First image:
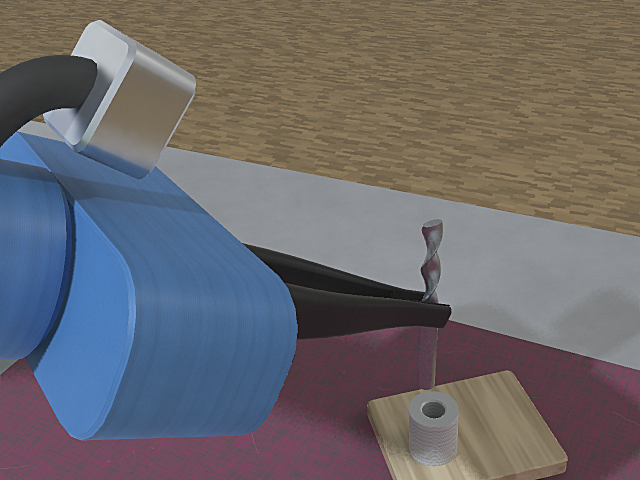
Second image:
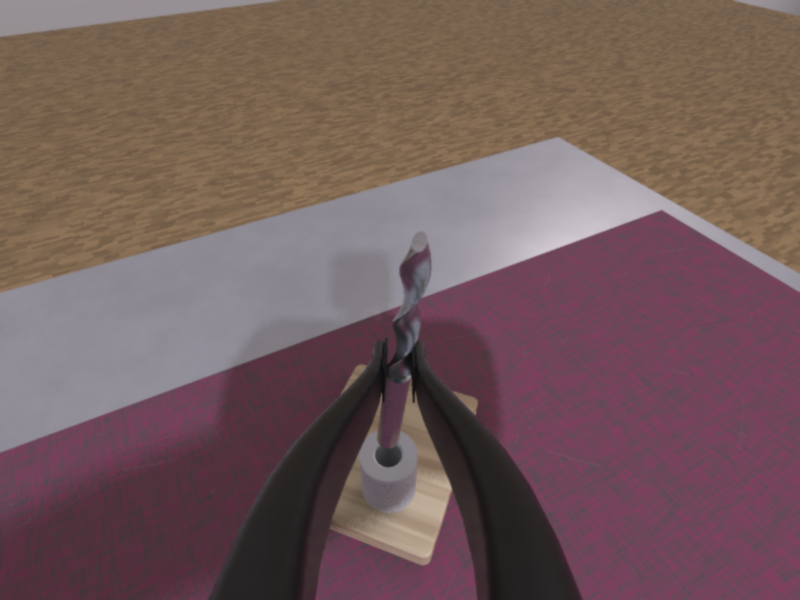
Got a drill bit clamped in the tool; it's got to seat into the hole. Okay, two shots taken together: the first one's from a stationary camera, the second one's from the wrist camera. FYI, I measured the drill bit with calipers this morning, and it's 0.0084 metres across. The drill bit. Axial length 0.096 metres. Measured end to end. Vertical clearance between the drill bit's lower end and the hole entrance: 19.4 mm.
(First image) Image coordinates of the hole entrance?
(433, 408)
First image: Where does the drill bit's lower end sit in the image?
(425, 384)
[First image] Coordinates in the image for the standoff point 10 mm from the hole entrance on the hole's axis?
(433, 393)
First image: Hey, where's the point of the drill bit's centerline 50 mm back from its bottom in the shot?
(428, 307)
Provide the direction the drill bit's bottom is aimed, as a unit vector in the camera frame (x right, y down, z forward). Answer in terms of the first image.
[0.06, 0.77, 0.64]
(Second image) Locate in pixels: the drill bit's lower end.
(387, 439)
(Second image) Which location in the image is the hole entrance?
(388, 453)
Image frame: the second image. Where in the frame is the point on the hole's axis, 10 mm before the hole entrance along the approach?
(388, 440)
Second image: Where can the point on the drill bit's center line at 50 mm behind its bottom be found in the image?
(400, 357)
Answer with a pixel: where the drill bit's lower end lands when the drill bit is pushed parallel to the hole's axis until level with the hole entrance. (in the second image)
(388, 465)
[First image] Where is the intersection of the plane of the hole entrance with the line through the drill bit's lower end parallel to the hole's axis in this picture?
(425, 413)
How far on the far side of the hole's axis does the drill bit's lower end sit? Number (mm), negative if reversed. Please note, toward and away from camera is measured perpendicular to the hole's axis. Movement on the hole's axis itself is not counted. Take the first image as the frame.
-3.4
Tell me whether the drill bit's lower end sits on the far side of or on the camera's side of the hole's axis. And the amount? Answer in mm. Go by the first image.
camera's side, 3.4 mm
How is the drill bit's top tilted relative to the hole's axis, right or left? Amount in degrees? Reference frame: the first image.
right, 1°
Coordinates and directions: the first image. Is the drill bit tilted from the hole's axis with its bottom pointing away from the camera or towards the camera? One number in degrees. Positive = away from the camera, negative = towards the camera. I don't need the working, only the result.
6
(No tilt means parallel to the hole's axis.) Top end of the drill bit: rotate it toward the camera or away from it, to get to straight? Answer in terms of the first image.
Away
